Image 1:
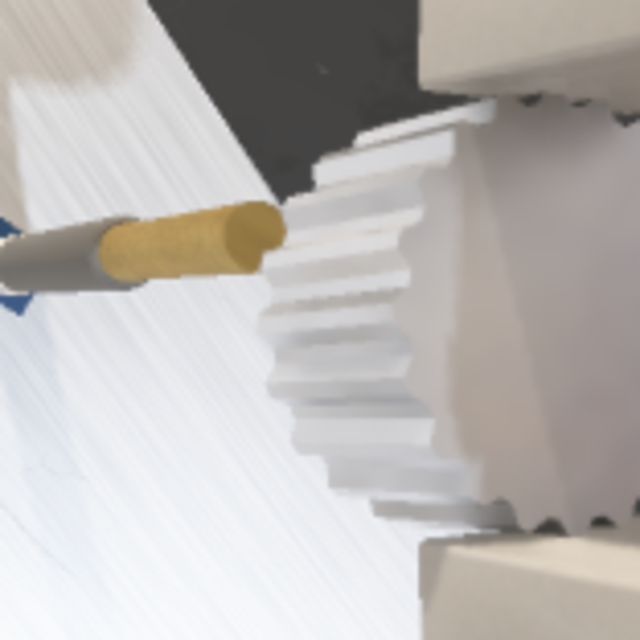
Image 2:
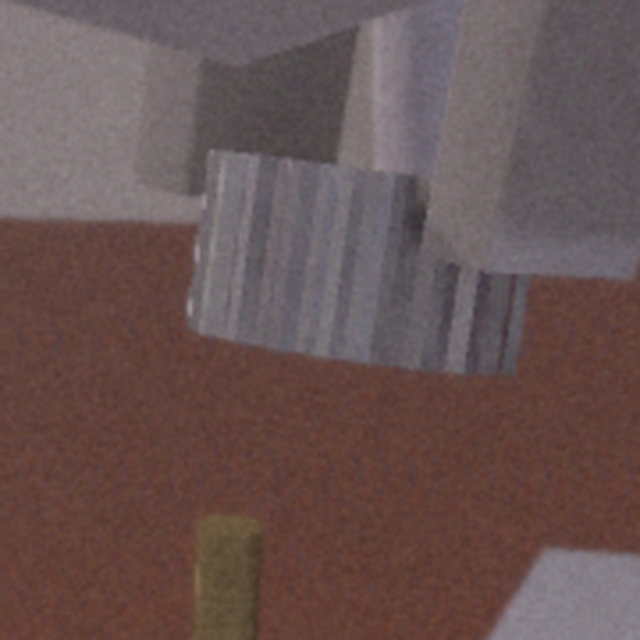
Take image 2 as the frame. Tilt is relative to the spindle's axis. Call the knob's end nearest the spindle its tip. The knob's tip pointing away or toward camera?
toward
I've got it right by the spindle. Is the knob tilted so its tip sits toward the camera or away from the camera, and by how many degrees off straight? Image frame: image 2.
Tip toward the camera, 10°
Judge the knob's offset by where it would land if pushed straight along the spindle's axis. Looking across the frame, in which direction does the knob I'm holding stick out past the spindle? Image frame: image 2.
To the right.
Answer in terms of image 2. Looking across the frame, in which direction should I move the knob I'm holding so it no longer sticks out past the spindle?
To the left.
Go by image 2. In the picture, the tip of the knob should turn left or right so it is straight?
right
